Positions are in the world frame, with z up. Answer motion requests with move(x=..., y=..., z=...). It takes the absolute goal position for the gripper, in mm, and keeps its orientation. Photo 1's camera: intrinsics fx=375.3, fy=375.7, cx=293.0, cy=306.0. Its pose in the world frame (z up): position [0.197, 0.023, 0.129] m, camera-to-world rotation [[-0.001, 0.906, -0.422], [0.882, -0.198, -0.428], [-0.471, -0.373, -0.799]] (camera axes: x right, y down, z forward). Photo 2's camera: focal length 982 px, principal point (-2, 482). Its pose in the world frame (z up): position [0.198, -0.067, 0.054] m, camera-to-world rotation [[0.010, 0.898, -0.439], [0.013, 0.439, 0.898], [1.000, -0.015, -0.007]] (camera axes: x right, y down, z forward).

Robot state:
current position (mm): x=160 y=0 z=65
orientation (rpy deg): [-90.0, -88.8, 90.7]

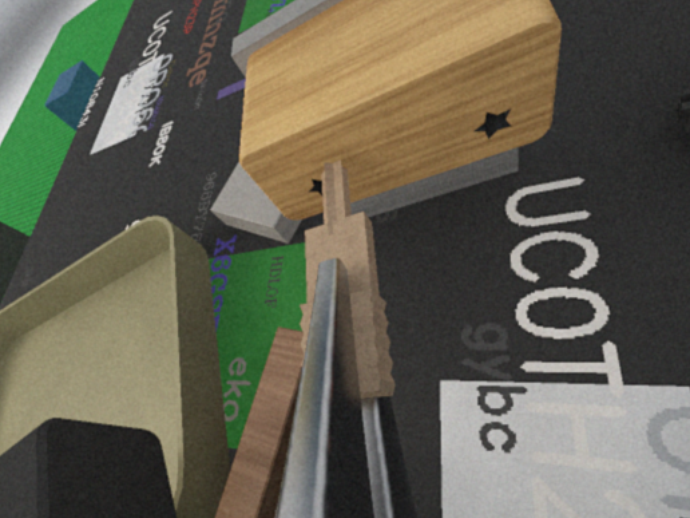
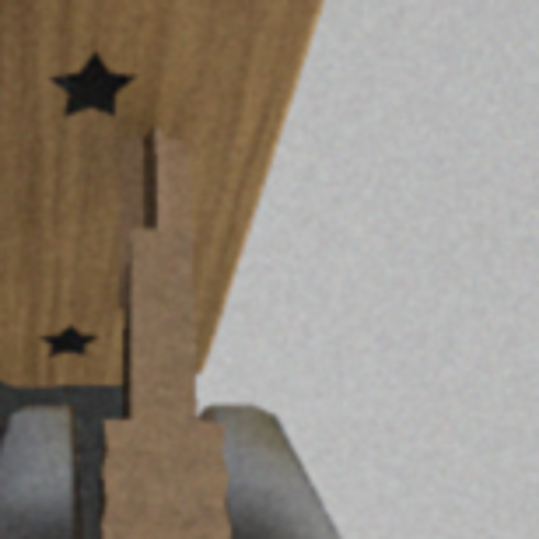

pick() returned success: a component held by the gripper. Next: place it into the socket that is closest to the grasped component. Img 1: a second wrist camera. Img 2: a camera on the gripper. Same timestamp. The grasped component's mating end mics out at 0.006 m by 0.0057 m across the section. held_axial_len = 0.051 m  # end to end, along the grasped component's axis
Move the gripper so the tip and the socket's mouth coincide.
move(x=158, y=-6, z=59)
